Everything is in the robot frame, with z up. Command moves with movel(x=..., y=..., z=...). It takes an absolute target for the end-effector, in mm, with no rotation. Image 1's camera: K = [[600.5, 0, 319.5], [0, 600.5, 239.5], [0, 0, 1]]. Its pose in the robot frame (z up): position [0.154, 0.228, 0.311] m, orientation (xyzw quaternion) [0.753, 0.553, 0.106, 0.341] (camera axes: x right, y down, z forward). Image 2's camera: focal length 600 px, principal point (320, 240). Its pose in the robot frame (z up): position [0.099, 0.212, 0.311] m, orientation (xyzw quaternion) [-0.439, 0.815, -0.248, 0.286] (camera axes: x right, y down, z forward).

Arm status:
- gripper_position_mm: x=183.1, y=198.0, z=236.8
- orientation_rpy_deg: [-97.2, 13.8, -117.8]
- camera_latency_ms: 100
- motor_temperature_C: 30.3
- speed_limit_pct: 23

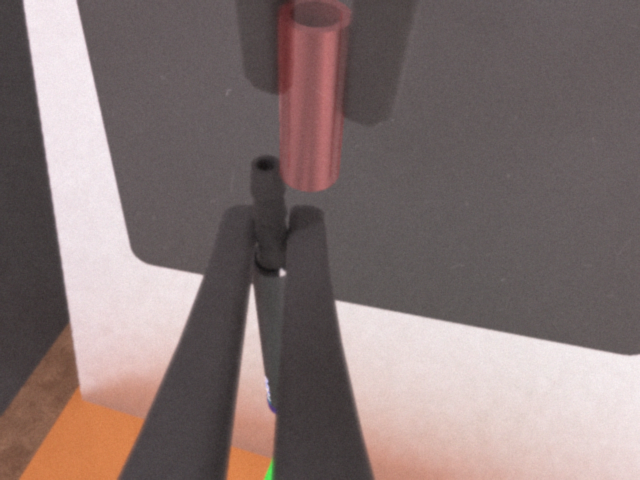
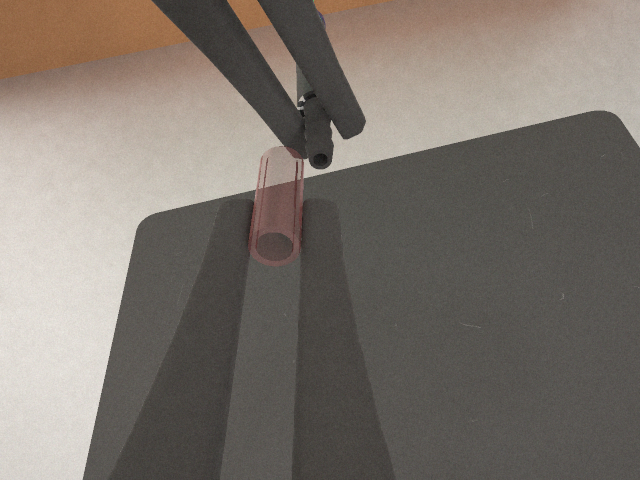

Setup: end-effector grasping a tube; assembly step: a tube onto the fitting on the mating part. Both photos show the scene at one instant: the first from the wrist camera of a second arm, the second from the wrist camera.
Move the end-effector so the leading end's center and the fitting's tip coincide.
movel(x=181.1, y=190.6, z=234.7)
